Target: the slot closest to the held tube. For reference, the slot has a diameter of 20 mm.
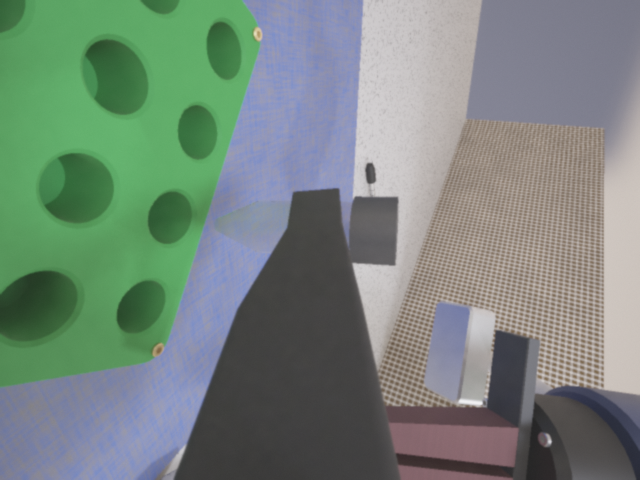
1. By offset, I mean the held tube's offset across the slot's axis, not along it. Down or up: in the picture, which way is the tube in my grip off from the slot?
up
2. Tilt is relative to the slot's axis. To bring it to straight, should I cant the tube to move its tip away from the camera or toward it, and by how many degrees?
Tip away from the camera, 9°
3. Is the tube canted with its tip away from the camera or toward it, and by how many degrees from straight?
Tip toward the camera, 9°
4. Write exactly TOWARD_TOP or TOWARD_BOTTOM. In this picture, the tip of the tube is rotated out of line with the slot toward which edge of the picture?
TOWARD_BOTTOM
